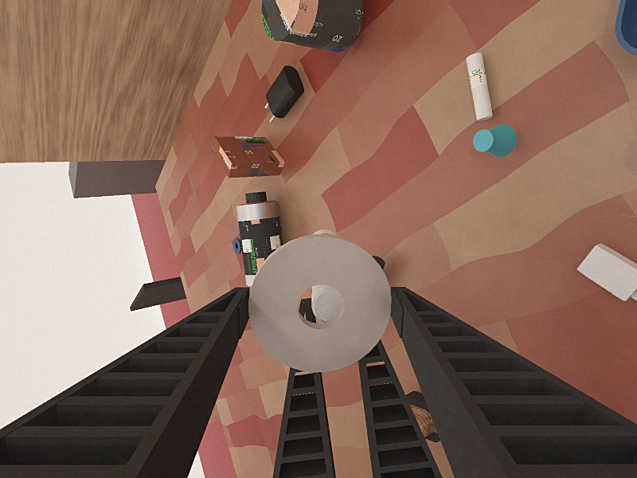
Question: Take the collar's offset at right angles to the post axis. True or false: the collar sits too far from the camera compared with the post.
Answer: False
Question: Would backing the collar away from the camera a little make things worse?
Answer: No
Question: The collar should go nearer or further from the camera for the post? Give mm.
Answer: Further, 4.3 mm.
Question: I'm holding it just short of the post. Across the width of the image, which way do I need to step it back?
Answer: To the right.
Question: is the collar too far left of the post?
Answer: yes
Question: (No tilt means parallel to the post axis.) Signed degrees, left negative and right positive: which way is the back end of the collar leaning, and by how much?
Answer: +4°
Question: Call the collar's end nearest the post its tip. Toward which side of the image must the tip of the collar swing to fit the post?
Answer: Right
